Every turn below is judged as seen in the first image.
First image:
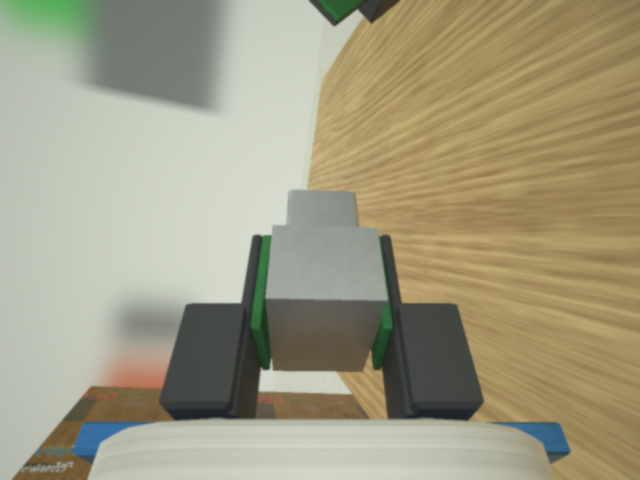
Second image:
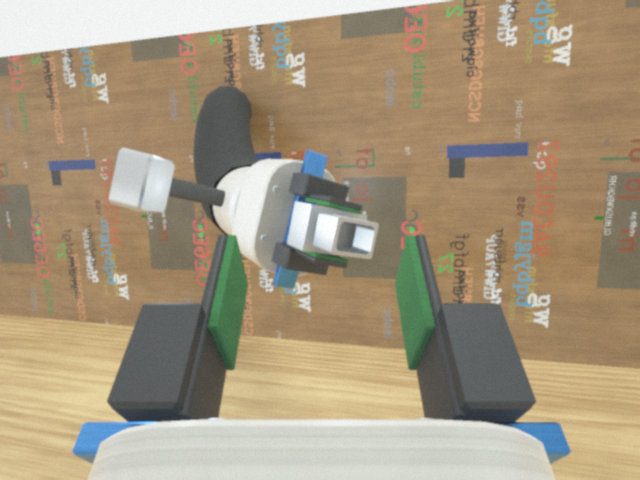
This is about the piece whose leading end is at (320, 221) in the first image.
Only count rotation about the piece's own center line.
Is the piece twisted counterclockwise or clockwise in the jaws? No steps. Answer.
clockwise
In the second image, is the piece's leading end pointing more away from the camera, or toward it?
toward
